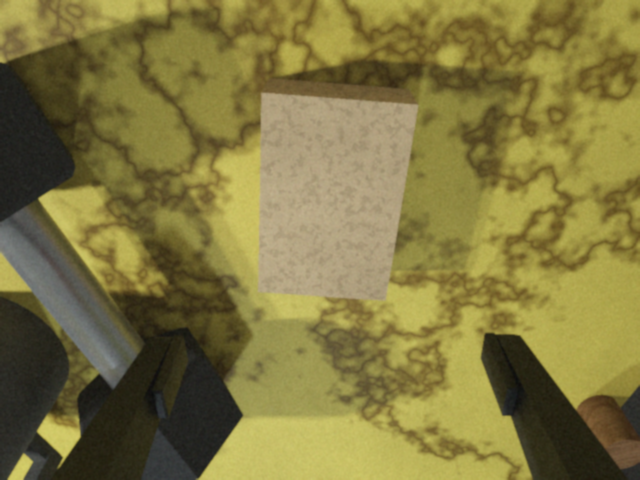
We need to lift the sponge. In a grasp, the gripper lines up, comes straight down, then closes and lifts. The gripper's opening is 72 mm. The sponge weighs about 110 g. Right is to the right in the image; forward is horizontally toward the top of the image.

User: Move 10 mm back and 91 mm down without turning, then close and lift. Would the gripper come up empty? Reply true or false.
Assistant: true

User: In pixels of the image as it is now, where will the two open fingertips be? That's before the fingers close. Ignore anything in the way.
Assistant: [243, 216] and [419, 213]

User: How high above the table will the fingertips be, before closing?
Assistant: 32 mm

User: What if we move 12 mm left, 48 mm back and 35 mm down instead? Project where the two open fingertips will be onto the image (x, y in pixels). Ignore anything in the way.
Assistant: [193, 385] and [399, 384]

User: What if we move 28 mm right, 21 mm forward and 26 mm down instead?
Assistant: [304, 224] and [574, 220]

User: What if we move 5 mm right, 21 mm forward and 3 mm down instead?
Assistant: [198, 268] and [515, 264]

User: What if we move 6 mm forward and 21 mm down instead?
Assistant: [201, 281] and [465, 277]
